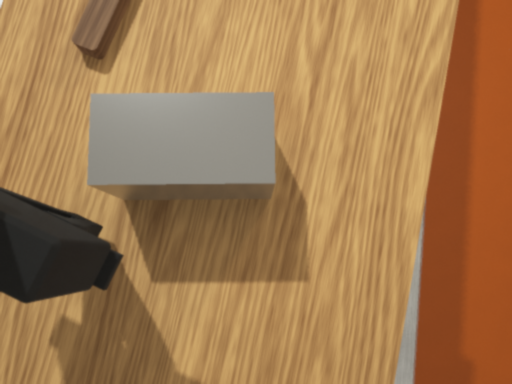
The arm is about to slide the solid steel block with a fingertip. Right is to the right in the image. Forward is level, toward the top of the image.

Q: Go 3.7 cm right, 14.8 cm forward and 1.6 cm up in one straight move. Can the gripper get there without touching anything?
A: No
